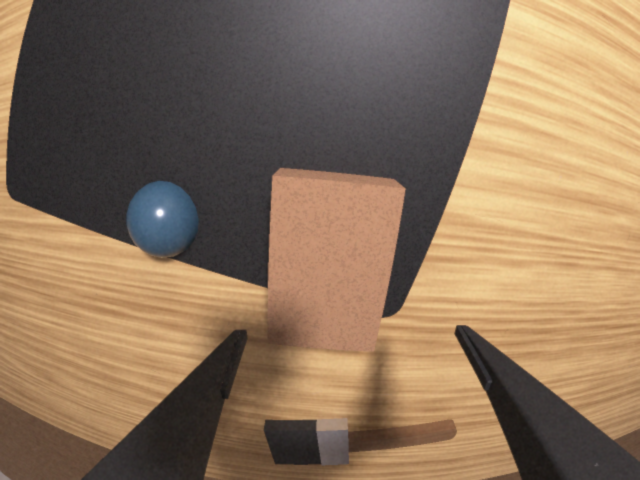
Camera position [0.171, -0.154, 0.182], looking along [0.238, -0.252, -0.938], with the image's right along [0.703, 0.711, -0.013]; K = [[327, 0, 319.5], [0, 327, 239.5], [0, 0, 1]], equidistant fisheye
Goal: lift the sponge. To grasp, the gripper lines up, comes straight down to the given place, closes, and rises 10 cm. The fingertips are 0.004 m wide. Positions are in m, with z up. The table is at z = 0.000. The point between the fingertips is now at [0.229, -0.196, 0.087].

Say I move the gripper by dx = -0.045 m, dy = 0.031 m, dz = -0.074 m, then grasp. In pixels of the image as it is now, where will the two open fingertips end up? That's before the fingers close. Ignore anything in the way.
[253, 158] and [401, 157]

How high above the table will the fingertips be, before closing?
0.013 m

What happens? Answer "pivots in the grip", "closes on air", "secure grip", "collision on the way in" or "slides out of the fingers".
closes on air
